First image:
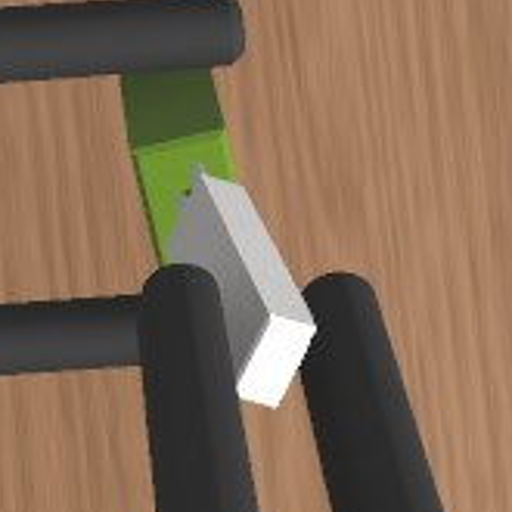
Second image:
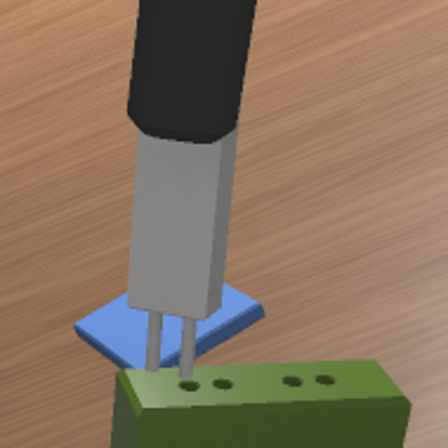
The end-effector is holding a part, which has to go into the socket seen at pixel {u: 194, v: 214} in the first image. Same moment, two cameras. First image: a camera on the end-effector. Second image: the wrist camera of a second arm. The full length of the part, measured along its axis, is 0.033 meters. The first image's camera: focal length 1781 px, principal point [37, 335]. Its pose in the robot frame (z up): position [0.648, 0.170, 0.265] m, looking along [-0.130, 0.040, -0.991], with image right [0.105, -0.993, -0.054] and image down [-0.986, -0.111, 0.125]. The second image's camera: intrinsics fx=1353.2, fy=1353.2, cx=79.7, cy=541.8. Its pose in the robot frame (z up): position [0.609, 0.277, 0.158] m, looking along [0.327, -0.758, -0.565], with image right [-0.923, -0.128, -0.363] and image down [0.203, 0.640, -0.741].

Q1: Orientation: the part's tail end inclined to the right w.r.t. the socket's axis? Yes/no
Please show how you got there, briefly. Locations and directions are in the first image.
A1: Tip at [188, 185]
30 mm back along its center line: [264, 344]
If it were straight, that would be at [221, 351]
The difference has a component of 43.4 px to the right
At about 12.29 px/mm, that's 43.4 / 12.29 = 3.5 mm
Its tail end leans asin(3.5 / 30) = 7° that way, so its tip points to the left
Answer: Yes

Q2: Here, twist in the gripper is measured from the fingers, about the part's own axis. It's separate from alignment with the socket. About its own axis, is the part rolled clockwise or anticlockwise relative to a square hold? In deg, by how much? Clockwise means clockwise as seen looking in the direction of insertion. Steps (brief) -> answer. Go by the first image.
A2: Across its tip, its midline runs from [178, 206] to [199, 163]
Square in the fingers, that would run from [186, 207] to [191, 162]
So it's rolled about 18° clockwise
Answer: 18 degrees clockwise

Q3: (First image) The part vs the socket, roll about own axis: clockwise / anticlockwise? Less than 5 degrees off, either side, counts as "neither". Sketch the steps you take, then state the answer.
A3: Across its tip, its midline runs from [178, 206] to [199, 163]
Matched to the socket, that would run from [193, 206] to [183, 163]
So it's rolled about 36° clockwise
Answer: Clockwise

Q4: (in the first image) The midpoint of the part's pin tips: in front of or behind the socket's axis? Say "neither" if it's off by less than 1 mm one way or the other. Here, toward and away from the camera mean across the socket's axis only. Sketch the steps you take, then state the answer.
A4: The first image: tip at [188, 185], socket at [194, 214]
The second image: tip at [168, 372], socket at [206, 385]
Let g be the gap along the axis, d the offset away from the first image's camera, and s the offset to the right in the first image
s ≈ 0.0 mm
In the first image it looks -2.8 mm out along the axis: 0.48 g + 0.88 d = -2.8
In the second image it looks 0.8 mm out along the axis: 0.89 g + 0.14 d + 0.44 s = 0.8
Solving: g = 1.5 mm, d = -4.0 mm
Answer: In front

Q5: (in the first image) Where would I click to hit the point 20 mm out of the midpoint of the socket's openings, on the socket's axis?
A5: [215, 319]

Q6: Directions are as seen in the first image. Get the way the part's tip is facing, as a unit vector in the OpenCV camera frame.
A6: [-0.13, -0.51, 0.85]

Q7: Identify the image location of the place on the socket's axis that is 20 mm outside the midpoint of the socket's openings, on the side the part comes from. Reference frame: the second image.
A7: [230, 189]

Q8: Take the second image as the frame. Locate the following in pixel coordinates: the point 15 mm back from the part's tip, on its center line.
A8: [180, 220]

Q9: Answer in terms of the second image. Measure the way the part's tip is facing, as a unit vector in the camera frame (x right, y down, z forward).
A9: [-0.05, 0.89, 0.46]

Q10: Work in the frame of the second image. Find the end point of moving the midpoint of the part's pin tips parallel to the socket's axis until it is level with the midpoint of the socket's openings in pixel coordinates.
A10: [167, 386]

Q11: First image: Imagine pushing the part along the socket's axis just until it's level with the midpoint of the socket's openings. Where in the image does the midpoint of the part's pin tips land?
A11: [187, 178]
